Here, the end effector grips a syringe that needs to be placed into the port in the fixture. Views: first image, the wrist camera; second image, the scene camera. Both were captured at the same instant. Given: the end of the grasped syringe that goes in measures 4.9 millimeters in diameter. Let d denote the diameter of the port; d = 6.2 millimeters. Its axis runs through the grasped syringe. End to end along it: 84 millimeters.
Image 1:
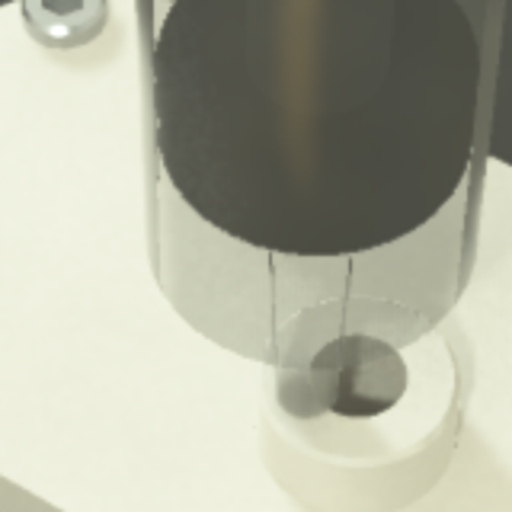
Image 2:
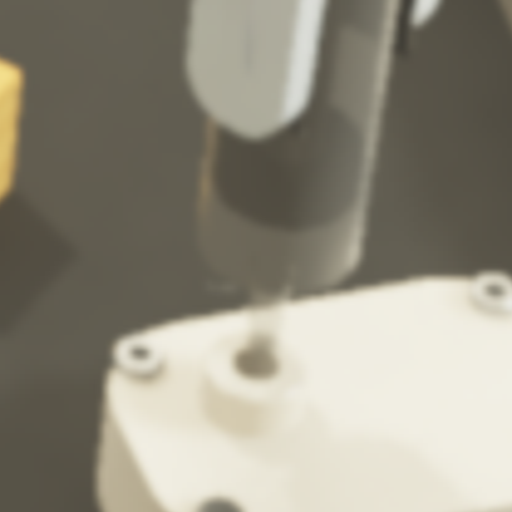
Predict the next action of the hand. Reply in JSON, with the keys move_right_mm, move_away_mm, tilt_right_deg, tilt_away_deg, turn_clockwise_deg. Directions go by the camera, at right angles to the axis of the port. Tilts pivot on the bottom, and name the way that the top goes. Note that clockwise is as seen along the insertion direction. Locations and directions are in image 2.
{"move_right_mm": -0.5, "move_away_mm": -3.5, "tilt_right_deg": 0, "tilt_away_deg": 0, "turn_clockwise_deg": 0}
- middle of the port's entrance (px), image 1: (358, 376)
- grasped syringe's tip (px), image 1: (306, 392)
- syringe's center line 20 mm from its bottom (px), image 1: (312, 196)
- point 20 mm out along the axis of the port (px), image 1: (366, 179)
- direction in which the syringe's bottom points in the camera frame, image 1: [-0.02, 0.62, 0.79]
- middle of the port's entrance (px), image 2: (255, 364)
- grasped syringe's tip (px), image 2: (263, 344)
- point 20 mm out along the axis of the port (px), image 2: (273, 238)
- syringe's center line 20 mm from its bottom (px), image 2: (280, 219)
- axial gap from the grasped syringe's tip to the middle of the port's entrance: 0.2 mm
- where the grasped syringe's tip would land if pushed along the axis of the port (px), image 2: (262, 345)
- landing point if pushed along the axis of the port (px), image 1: (306, 393)
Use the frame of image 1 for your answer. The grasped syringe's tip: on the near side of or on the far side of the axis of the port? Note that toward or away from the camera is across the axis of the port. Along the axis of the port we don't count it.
near side
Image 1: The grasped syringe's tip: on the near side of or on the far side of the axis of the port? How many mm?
near side, 1.4 mm
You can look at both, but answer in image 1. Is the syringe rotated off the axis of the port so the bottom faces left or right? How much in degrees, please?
left, 1 degree
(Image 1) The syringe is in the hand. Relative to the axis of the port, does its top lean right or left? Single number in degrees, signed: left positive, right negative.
-1
